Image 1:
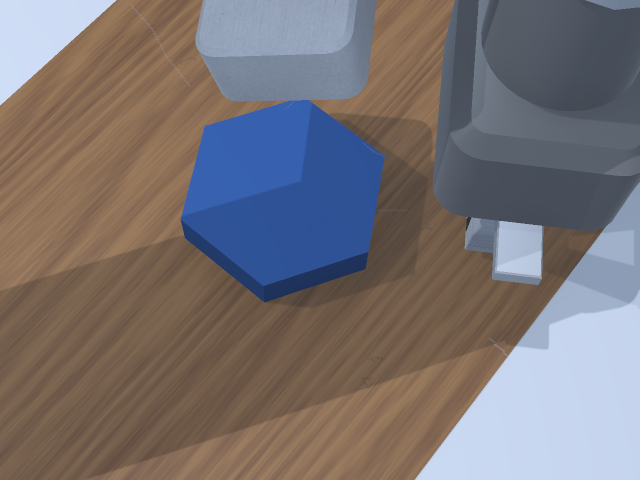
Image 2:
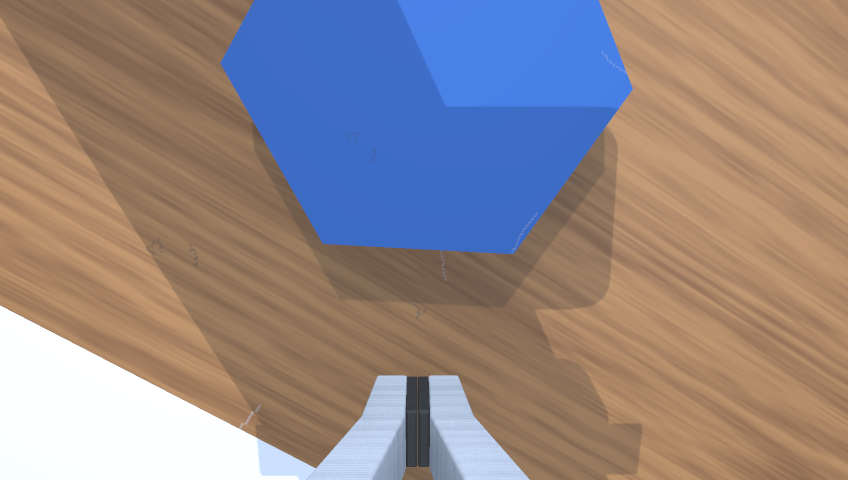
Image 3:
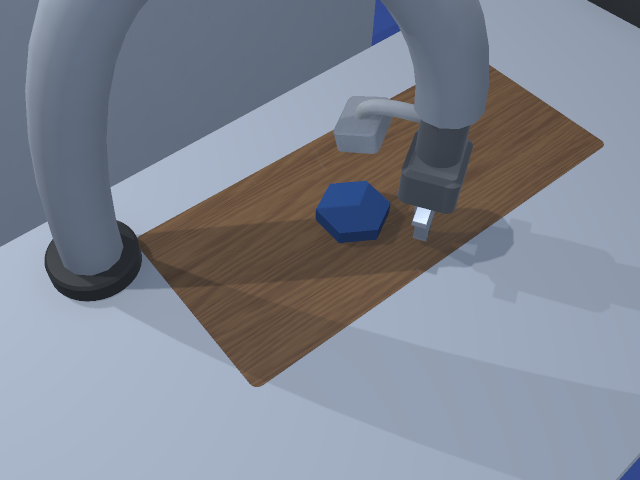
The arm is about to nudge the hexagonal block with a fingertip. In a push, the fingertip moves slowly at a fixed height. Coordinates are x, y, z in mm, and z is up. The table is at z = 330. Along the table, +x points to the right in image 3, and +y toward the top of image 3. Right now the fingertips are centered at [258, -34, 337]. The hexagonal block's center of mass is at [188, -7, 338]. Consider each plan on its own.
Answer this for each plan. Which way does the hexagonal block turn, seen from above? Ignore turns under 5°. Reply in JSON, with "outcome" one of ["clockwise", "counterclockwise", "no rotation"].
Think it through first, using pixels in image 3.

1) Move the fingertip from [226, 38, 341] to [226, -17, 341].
Center of mass: [352, 211]
Path: [386, 177] to [390, 216]
Looking along the push, its line passes 38 mm left of the center of mass.
Pushing on the left turns it clockwise.
Answer: {"outcome": "clockwise"}

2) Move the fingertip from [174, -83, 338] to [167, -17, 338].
Center of mass: [352, 211]
Path: [340, 269] to [332, 217]
Looking along the push, its line passes 22 mm left of the center of mass.
Pushing on the left turns it clockwise.
Answer: {"outcome": "clockwise"}

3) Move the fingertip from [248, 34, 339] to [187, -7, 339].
Center of mass: [352, 211]
Path: [407, 182] to [352, 210]
Looking along the push, its line passes 1 mm right of the center of mass.
That leaves almost no lever to turn it.
Answer: {"outcome": "no rotation"}
